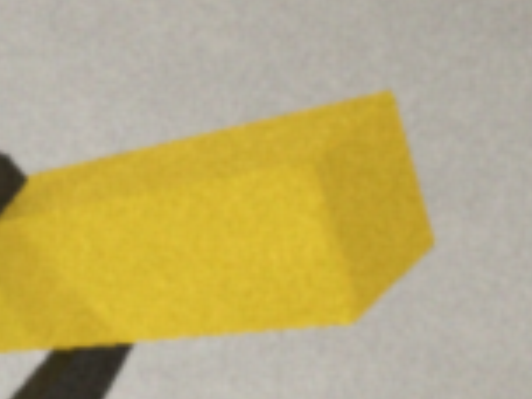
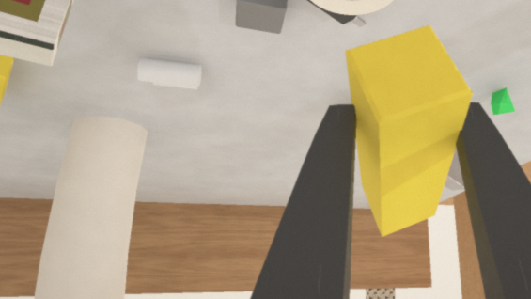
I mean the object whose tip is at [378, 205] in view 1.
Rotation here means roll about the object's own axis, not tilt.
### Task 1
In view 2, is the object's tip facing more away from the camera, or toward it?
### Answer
Away
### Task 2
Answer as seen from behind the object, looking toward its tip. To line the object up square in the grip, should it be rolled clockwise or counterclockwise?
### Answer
Clockwise
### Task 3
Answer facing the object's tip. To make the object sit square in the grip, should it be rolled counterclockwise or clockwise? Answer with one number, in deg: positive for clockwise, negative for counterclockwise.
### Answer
-21
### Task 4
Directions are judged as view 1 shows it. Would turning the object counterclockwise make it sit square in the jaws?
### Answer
Yes
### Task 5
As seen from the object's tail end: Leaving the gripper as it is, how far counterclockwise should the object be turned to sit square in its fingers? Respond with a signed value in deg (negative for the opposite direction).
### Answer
-21
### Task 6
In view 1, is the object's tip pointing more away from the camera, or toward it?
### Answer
Toward
